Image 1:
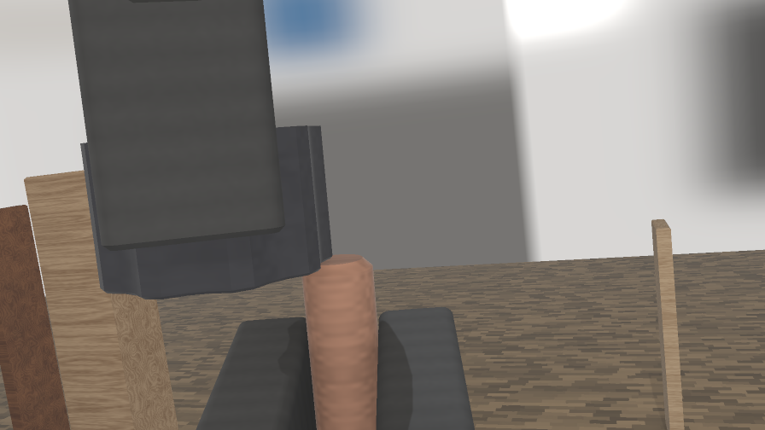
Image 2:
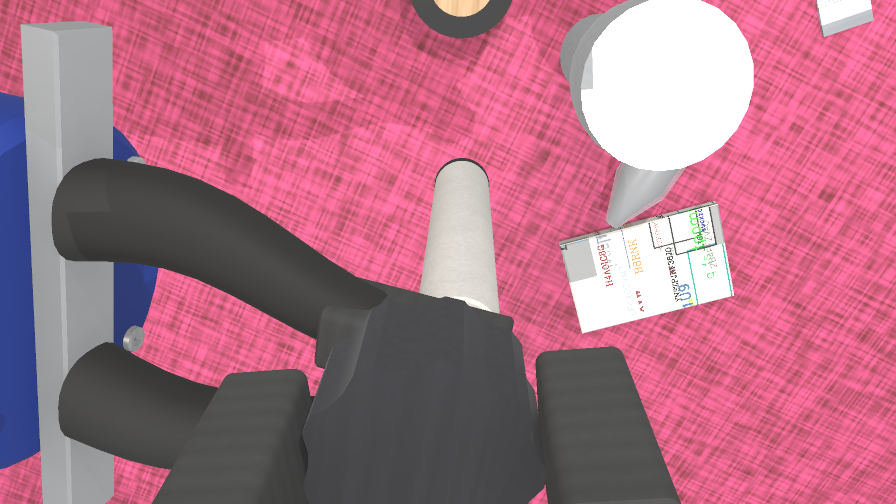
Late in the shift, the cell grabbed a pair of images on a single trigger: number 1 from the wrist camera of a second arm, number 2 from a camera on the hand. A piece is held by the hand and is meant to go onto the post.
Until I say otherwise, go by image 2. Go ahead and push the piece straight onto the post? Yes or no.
No. Shift the piece 3.6 mm right and 13.0 mm to the far side. Then guide it straight on.
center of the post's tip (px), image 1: (336, 259)
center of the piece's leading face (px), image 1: (221, 270)
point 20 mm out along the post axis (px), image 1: (321, 91)
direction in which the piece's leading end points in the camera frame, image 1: [0.08, 0.99, 0.13]
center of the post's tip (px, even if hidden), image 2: (453, 476)
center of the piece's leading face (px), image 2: (429, 389)
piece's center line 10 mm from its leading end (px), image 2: (424, 438)
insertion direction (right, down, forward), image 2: [0.03, -0.36, 0.93]
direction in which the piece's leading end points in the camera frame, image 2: [0.03, -0.36, 0.93]
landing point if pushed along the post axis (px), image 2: (429, 386)
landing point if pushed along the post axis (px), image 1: (221, 276)
